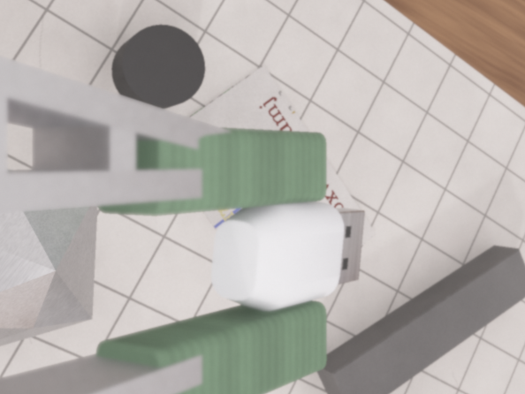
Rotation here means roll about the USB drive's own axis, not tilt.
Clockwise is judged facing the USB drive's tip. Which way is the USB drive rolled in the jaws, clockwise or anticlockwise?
Anticlockwise
